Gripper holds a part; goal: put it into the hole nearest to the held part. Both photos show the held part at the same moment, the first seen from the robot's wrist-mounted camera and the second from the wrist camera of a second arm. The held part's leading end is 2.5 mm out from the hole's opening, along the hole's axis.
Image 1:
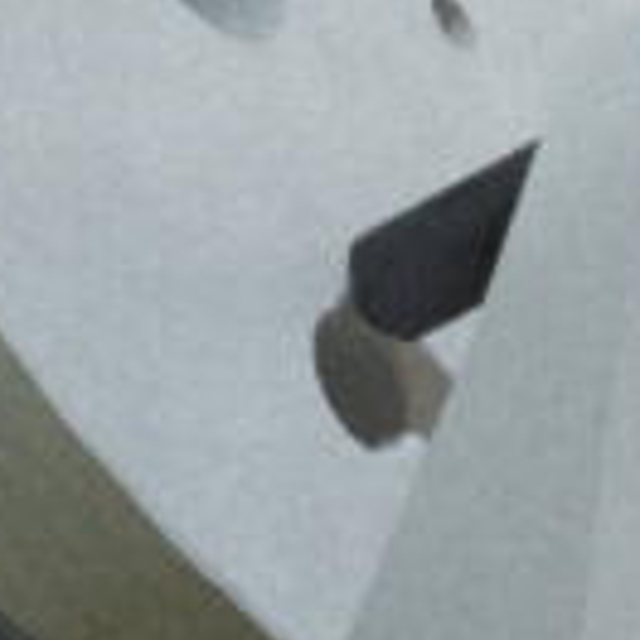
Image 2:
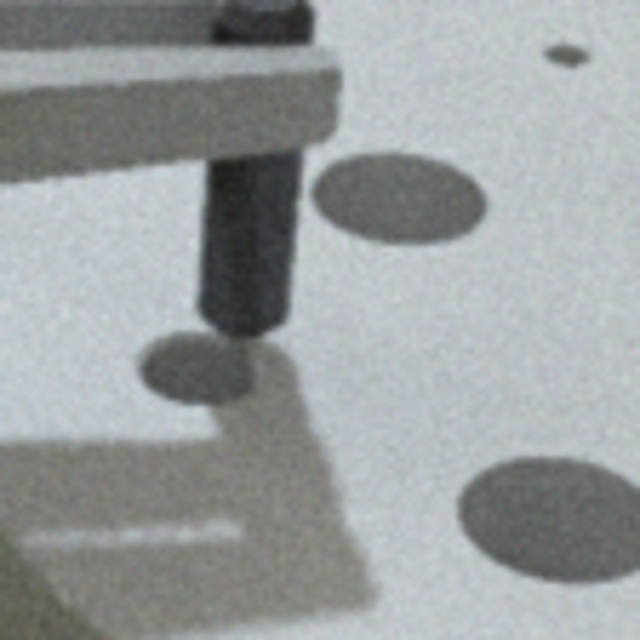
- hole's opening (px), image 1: (368,381)
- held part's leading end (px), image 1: (371,296)
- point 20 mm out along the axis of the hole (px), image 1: (559,284)
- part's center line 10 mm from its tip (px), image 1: (463,247)
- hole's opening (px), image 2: (198,368)
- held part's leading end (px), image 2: (241,323)
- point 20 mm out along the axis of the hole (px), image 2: (208,212)
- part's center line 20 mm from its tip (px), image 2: (253,167)
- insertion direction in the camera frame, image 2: [-0.04, 0.77, 0.64]
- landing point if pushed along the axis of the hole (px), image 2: (240,342)
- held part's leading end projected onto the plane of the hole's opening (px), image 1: (348,308)

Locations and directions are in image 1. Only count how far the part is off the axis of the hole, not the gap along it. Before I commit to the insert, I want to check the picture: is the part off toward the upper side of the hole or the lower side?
It's off toward the upper side in the picture.

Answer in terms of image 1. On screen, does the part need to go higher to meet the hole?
No

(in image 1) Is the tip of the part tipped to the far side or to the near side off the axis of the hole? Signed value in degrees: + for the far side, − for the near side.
0

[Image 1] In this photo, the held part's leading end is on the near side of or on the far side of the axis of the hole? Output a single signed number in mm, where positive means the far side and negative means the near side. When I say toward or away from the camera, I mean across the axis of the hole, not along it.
3

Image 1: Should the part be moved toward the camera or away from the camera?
toward the camera
